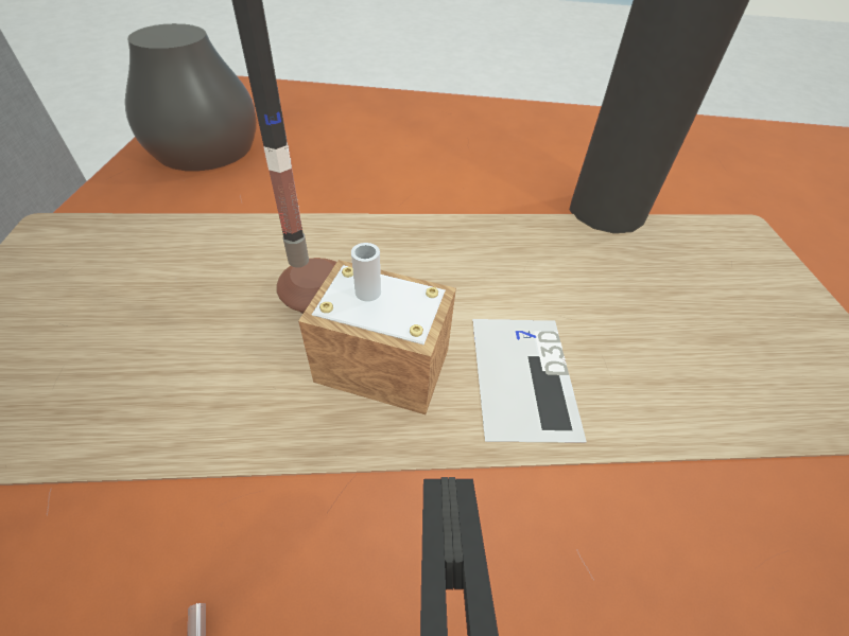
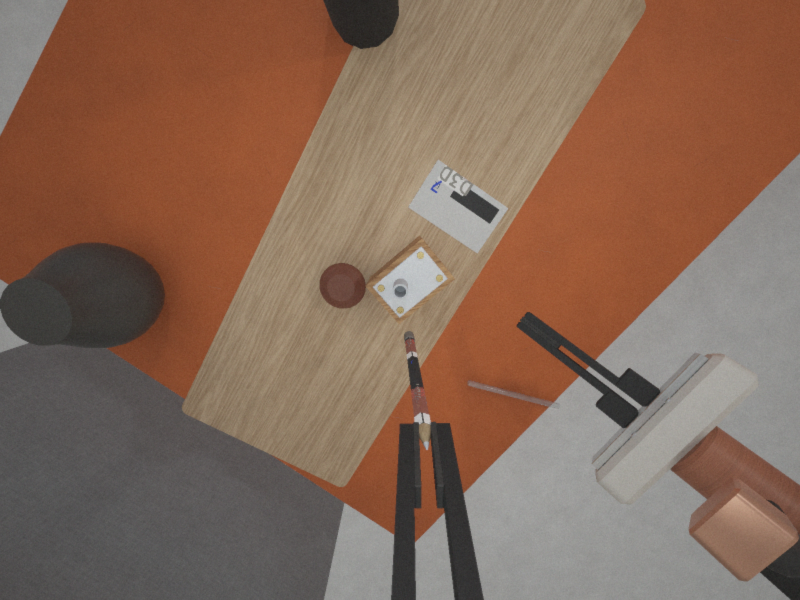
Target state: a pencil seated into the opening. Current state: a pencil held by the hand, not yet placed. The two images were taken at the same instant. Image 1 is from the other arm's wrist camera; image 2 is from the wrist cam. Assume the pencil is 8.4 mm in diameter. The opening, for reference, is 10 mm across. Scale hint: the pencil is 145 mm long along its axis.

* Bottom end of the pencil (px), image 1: (298, 262)
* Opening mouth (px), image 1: (365, 251)
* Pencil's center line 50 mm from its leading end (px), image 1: (276, 150)
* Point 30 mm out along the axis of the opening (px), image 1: (361, 196)
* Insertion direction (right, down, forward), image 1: [-0.04, 0.66, 0.75]
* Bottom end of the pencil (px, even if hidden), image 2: (408, 335)
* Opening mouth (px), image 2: (400, 291)
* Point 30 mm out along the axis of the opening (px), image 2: (399, 300)
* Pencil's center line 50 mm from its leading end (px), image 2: (412, 359)
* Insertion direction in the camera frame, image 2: [0.00, -0.23, 0.97]
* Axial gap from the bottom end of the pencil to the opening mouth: 14 mm
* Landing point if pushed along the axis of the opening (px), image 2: (408, 330)
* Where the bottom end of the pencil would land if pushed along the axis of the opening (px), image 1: (304, 286)

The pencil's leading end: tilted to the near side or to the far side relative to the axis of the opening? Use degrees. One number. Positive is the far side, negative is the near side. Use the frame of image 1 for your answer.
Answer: 2.3

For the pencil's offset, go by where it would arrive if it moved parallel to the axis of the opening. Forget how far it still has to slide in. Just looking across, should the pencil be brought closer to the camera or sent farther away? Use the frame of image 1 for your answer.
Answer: farther away

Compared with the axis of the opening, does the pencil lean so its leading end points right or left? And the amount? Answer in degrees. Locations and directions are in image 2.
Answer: Left, 2.5 degrees
